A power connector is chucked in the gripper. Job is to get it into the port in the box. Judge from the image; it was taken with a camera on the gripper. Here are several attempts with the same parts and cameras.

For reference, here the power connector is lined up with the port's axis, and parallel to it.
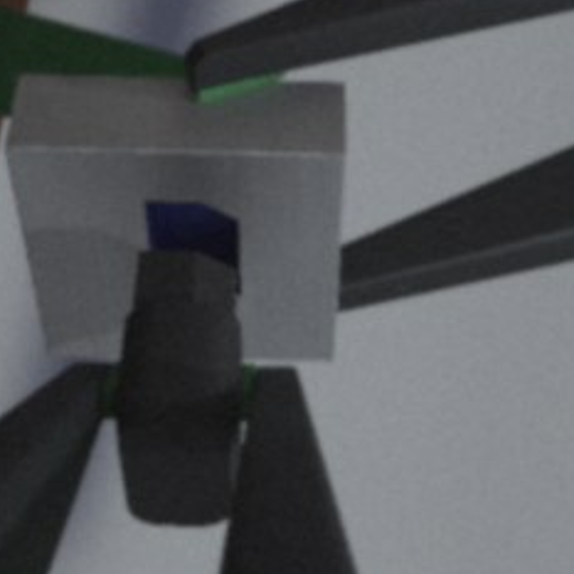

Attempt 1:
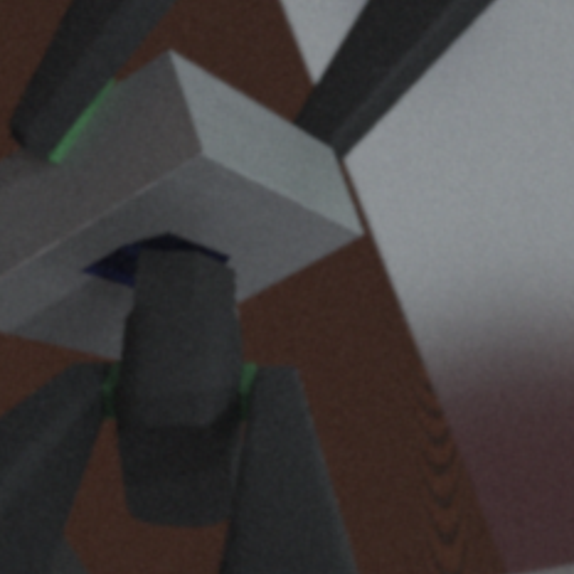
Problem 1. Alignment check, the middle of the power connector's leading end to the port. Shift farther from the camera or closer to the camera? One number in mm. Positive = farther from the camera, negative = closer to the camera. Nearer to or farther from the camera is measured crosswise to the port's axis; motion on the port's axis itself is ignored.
-3

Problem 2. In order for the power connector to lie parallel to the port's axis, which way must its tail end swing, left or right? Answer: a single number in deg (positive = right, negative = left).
17.0

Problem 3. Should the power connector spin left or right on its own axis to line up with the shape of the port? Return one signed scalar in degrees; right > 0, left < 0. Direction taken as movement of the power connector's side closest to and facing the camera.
-34.4
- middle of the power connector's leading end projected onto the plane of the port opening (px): [179, 270]
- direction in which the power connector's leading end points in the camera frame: [0.01, -0.79, 0.61]

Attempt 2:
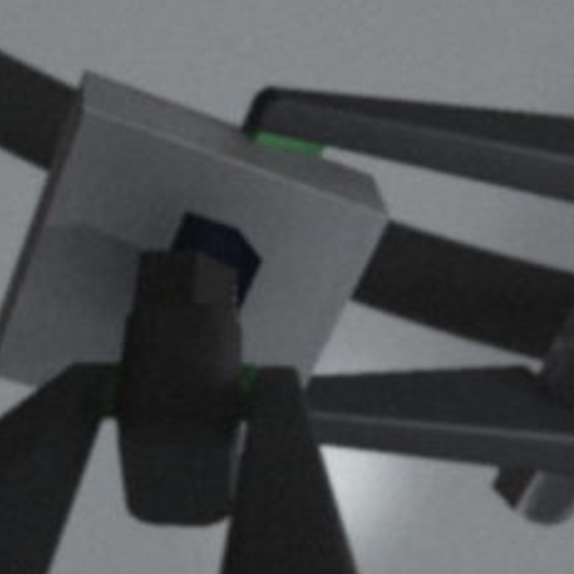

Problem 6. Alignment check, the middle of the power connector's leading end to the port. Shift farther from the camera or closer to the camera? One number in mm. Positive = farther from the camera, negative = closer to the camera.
1

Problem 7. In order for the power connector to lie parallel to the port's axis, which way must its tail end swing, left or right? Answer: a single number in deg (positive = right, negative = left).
8.6

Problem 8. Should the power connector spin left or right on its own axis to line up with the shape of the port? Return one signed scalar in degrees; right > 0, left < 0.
22.9
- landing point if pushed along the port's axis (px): [189, 289]
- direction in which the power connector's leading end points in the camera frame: [0.01, -0.79, 0.61]

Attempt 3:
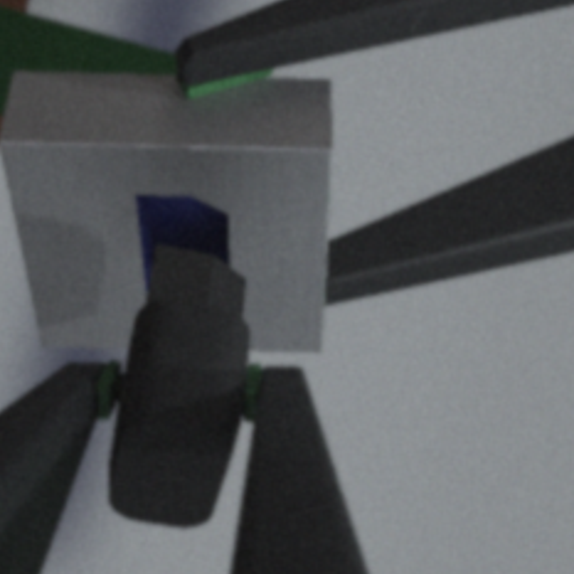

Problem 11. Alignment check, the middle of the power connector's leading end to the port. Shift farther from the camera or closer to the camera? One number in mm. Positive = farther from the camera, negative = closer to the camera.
3

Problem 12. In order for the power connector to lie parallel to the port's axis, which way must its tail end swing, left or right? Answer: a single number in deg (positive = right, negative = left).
1.9

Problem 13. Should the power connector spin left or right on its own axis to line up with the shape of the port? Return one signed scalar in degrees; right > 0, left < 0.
-12.0
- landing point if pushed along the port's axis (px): [196, 239]
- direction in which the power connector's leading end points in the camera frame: [0.04, -0.79, 0.61]

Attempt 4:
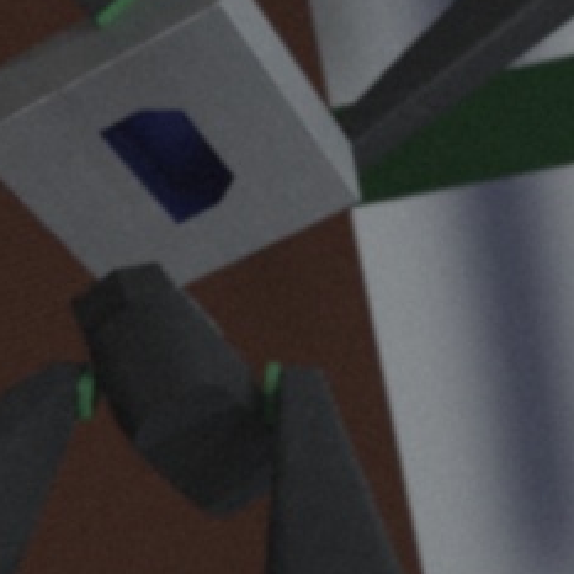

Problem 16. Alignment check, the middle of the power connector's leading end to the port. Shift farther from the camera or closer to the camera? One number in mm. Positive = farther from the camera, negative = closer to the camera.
-3

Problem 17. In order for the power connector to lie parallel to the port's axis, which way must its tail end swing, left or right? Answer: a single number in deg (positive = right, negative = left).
-15.0

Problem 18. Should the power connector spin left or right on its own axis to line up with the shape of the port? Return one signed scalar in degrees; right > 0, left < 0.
0.1
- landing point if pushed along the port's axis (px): [147, 177]
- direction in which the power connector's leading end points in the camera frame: [-0.36, -0.61, 0.70]

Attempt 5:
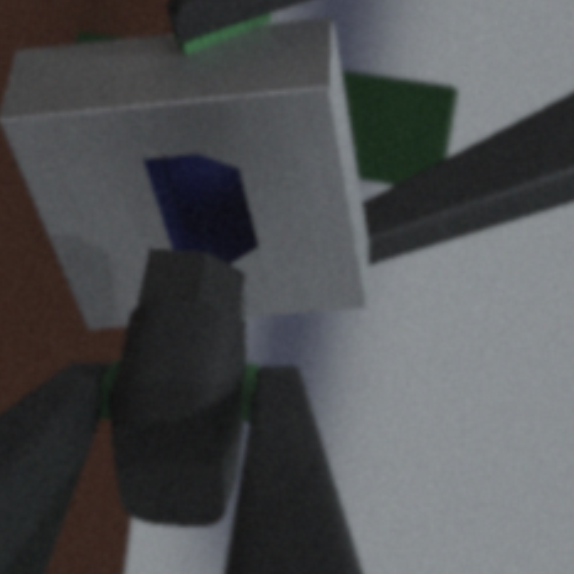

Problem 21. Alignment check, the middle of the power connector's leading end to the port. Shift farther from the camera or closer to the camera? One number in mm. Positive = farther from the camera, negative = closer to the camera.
-4

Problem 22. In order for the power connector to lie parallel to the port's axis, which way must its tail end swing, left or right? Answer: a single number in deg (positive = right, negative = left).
3.1

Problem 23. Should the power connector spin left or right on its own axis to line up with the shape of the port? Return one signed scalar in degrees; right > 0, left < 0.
-9.8
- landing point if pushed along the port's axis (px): [208, 233]
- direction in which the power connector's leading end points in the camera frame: [0.09, -0.78, 0.62]

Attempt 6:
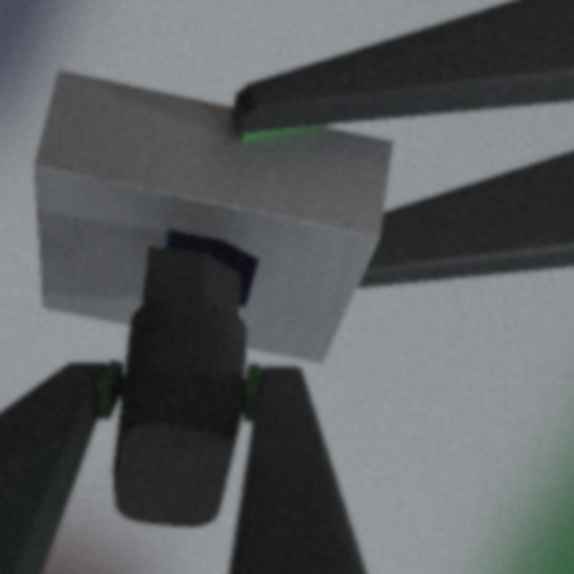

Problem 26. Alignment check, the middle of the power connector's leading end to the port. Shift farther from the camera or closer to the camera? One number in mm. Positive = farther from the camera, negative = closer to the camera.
1

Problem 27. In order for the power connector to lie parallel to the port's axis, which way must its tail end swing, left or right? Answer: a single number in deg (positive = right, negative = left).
-4.8

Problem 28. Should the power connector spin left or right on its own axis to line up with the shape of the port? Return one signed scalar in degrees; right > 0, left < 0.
-0.3
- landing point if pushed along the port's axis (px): [194, 268]
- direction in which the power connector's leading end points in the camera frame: [0.01, -0.79, 0.61]

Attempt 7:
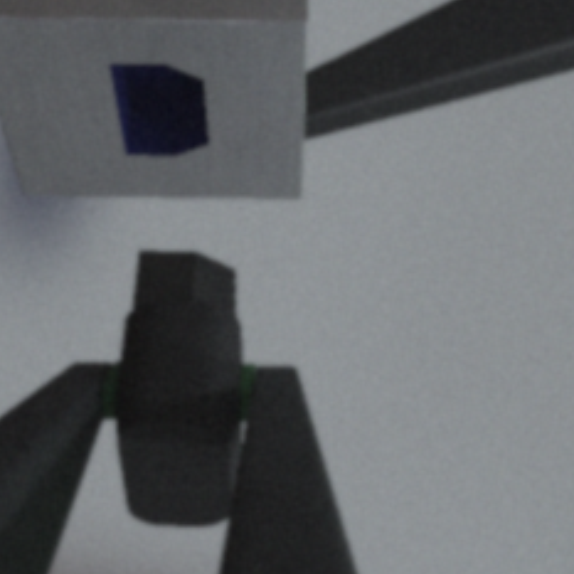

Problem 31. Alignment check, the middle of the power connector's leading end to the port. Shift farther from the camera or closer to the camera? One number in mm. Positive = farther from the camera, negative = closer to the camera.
-3

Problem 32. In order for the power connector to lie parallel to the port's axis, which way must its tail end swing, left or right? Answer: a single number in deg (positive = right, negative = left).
2.0

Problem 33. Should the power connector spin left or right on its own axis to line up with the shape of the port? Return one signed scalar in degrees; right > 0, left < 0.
0.0
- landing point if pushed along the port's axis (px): [198, 128]
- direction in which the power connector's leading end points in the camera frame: [0.01, -0.79, 0.61]
